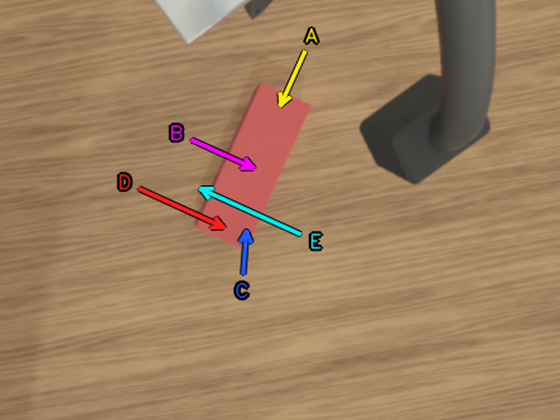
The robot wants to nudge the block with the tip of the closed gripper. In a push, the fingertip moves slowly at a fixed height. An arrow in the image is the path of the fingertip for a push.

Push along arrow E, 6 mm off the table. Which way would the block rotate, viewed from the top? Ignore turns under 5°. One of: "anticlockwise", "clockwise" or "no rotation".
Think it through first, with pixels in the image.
The push goes from [299, 233] to [201, 189].
In the image, it goes mostly left.
The center of mass is at [250, 166].
The push's line passes below the center of mass.
Pushing left, below the center of mass, turns it clockwise.
Answer: clockwise
